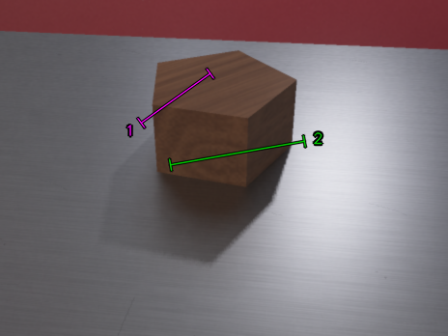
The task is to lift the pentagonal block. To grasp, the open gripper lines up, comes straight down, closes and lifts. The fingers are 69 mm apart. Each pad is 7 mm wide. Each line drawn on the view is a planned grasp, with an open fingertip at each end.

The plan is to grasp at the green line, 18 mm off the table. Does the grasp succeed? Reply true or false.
false
